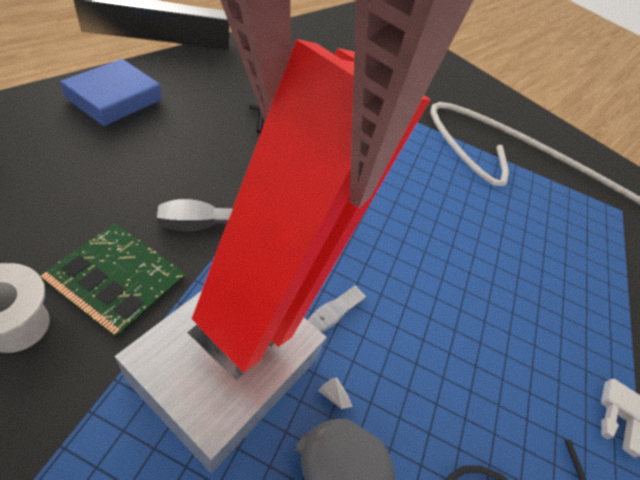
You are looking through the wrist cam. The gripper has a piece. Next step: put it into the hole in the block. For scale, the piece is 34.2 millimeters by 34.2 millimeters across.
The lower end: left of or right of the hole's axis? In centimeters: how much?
right, 0.27 cm

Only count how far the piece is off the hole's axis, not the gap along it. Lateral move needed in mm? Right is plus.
-2.7 mm

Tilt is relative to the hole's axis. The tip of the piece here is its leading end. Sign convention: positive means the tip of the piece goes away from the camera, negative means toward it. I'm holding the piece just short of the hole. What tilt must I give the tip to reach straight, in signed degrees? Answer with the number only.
16

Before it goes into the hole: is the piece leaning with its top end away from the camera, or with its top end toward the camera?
away

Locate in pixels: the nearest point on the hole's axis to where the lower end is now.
[239, 317]

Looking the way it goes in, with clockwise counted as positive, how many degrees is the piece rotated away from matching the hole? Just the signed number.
+2

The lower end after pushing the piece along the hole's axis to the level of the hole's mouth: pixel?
[242, 343]

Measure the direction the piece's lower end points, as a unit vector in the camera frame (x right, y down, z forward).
[-0.40, 0.75, 0.52]

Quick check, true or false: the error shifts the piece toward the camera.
True

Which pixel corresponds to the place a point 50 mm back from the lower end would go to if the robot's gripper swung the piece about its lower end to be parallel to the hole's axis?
[251, 268]

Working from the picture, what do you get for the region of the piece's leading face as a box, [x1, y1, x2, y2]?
[196, 292, 287, 372]

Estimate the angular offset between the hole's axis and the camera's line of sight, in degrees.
26°

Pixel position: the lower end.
[243, 328]

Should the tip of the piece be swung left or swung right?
It should be swung right.

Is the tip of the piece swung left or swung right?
It's swung left.

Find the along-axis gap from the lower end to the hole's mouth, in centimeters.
1.63 cm

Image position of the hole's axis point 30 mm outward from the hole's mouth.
[240, 302]

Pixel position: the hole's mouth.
[237, 332]

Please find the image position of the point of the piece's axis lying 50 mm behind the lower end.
[282, 248]
